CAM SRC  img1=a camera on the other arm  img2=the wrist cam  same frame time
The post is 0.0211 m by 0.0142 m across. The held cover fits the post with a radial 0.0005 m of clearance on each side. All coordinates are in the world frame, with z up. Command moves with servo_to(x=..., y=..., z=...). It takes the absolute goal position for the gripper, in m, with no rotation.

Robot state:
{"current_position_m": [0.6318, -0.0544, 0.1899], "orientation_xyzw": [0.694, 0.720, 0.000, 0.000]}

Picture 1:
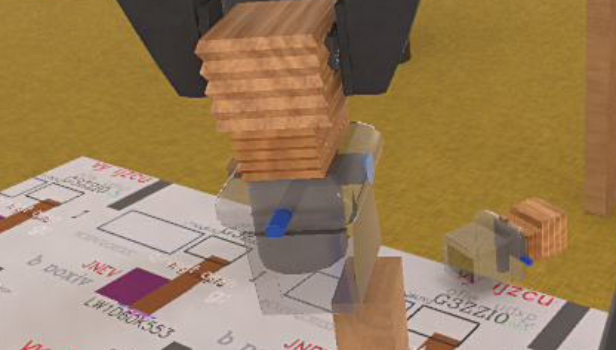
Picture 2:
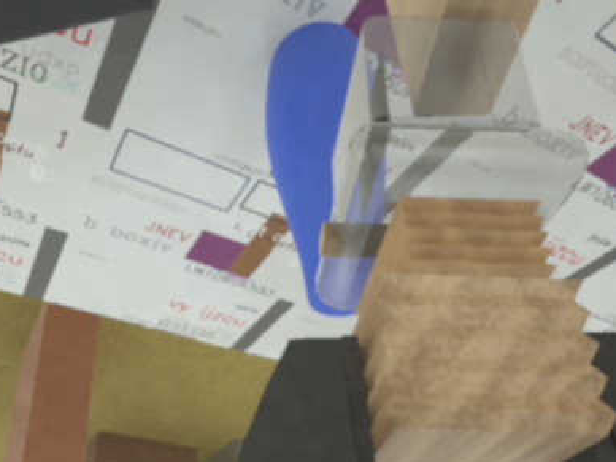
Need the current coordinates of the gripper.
[0.6318, -0.0544, 0.1899]
